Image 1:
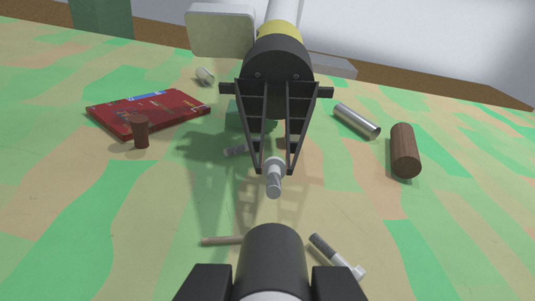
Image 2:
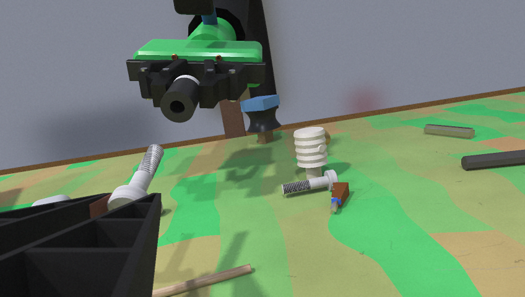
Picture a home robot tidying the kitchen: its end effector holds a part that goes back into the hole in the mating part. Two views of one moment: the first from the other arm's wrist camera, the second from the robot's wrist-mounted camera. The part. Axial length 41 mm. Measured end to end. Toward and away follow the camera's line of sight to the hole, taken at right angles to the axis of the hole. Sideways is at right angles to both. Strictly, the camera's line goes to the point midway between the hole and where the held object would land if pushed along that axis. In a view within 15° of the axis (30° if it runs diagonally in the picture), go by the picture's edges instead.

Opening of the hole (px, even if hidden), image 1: [272, 250]
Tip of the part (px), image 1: [273, 192]
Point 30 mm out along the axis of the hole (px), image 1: [273, 203]
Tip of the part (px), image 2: [156, 150]
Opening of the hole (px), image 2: [177, 107]
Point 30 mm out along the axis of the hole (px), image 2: [164, 130]
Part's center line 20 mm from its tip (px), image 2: [143, 176]
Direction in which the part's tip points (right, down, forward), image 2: [0.01, -0.56, 0.83]
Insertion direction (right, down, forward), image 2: [0.01, -0.51, 0.86]
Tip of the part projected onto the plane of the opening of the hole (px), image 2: [177, 111]
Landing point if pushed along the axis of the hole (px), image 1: [272, 256]
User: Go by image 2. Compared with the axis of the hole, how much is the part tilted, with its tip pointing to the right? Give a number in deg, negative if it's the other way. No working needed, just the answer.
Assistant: -1.4
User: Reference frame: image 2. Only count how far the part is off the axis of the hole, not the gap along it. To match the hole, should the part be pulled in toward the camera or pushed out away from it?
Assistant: Pulled in
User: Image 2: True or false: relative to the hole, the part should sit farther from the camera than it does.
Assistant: False
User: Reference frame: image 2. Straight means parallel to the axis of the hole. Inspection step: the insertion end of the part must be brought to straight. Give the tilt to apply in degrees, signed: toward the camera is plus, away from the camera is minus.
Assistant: -2.7°
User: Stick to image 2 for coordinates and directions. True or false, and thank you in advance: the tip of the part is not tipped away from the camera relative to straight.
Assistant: True
